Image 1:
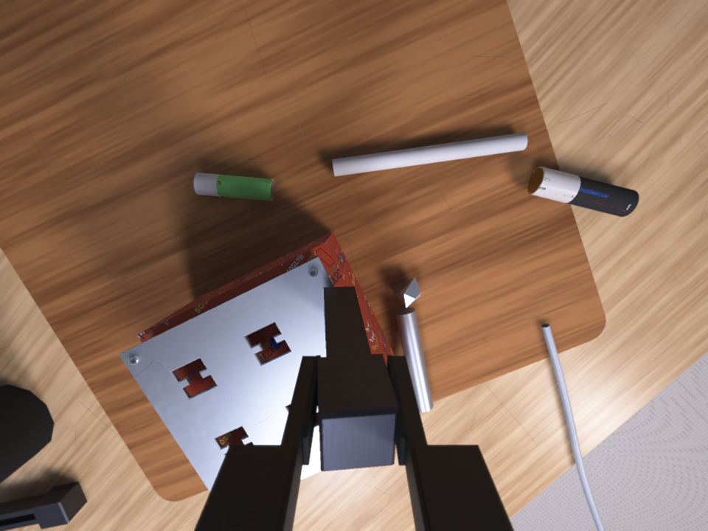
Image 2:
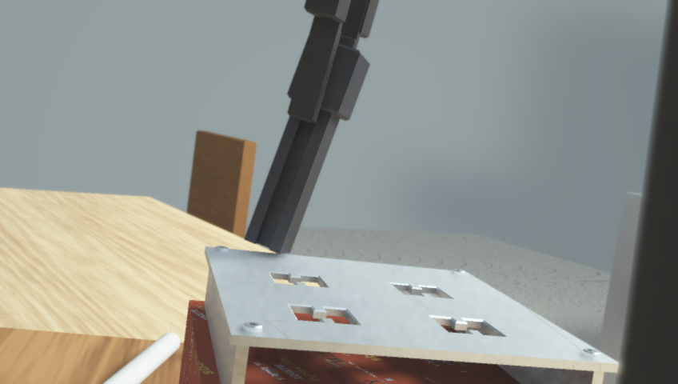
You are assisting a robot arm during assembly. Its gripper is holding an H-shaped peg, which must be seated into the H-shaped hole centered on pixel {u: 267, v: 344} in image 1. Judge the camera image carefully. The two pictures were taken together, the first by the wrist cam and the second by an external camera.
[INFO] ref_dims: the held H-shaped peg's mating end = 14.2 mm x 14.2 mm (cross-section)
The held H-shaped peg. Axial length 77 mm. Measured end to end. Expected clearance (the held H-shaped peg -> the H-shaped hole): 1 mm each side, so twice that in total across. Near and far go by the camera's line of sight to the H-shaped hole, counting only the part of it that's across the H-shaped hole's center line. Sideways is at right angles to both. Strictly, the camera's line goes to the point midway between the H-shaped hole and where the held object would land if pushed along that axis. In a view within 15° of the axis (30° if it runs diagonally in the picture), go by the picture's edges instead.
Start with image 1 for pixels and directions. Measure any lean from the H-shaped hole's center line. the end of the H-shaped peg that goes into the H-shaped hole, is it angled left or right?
left

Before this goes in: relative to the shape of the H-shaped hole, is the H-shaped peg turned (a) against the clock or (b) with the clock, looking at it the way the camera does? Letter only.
b

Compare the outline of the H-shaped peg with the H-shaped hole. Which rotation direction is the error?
Clockwise

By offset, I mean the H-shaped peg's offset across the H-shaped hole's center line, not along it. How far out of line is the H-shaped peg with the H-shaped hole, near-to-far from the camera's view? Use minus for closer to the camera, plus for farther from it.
-34.4 mm

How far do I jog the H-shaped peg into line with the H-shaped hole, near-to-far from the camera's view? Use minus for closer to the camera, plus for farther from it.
+34.4 mm

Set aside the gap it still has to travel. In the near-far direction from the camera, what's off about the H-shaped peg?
It's too near the camera.

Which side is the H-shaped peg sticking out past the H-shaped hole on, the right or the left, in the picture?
right

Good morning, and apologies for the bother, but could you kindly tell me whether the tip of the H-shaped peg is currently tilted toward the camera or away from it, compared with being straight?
Toward

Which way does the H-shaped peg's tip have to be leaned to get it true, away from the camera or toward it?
Away

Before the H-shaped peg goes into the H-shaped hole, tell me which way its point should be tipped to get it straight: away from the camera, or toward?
Away
